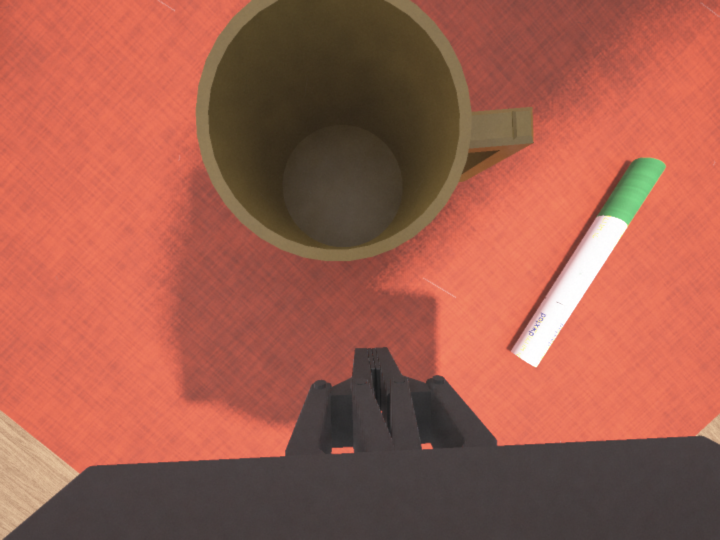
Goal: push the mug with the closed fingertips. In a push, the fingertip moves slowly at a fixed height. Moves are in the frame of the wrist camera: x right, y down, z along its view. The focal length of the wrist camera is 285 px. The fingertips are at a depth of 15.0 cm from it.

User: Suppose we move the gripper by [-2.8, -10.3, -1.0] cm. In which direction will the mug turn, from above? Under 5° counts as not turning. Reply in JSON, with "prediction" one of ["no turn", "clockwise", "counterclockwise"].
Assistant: {"prediction": "clockwise"}

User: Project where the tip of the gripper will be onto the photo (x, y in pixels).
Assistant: [315, 163]

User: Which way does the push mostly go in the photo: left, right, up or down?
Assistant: up

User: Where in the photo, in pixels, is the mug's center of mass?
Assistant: [354, 170]

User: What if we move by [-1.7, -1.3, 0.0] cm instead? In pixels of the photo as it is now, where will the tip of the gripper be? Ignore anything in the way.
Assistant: [338, 341]
